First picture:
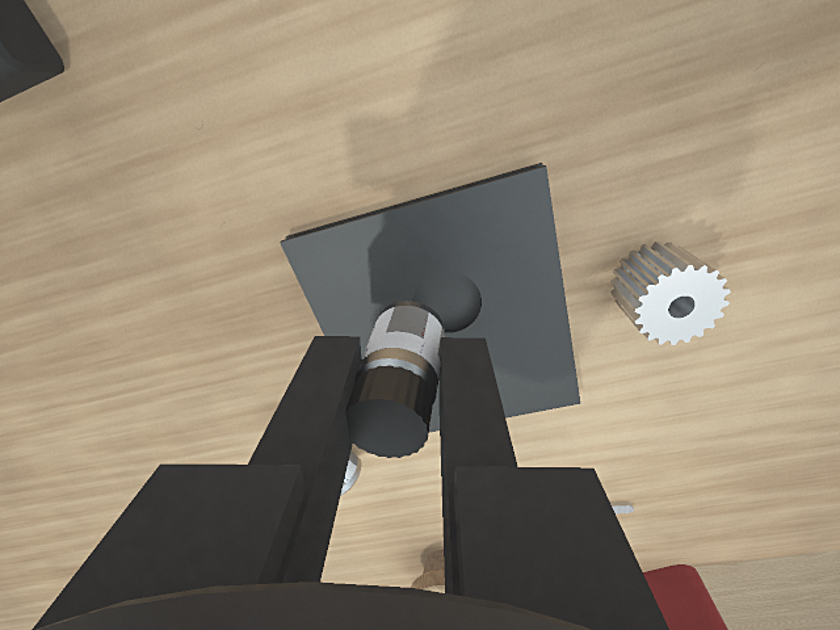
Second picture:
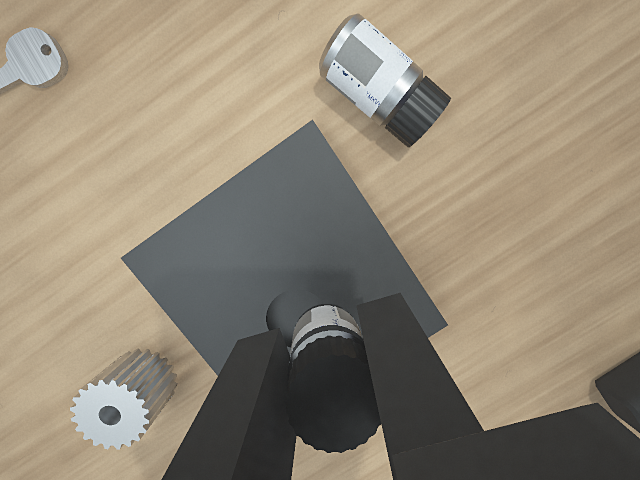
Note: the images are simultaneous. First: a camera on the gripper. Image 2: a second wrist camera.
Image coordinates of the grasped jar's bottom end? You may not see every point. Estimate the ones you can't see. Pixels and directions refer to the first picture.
(411, 326)
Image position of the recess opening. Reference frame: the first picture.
(447, 303)
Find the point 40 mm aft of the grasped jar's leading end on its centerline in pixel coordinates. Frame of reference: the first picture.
(388, 415)
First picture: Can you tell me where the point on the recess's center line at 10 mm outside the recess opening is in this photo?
(447, 315)
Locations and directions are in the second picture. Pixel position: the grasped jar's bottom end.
(325, 334)
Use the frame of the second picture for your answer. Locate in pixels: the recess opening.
(297, 319)
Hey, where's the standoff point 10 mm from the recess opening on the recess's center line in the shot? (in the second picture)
(295, 329)
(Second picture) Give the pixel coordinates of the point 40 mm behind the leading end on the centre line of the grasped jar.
(335, 392)
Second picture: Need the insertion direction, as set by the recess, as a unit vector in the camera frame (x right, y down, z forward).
[-0.02, -0.16, 0.99]
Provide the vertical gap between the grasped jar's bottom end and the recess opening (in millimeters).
20.1 mm
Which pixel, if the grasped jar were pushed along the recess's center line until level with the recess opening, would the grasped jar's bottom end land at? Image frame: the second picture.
(325, 312)
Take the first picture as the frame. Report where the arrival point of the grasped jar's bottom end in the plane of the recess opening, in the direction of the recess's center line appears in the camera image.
(415, 300)
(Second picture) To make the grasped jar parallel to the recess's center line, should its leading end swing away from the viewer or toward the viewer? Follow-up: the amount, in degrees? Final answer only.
toward, 7 degrees
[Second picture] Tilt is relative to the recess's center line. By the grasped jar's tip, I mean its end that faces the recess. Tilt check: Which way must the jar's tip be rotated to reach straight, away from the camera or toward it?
The tip must be rotated 7° toward the camera.
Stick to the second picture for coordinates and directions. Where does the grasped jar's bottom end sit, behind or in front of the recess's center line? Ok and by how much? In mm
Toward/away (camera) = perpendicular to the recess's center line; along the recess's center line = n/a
in front, 4.0 mm
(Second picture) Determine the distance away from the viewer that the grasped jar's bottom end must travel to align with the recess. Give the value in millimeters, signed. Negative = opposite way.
4.0
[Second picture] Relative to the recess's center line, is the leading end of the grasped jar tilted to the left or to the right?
left
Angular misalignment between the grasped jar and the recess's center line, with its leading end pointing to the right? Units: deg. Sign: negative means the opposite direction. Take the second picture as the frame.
-2
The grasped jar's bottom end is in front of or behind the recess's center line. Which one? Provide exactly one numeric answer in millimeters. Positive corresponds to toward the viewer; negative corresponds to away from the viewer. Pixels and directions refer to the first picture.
0.3
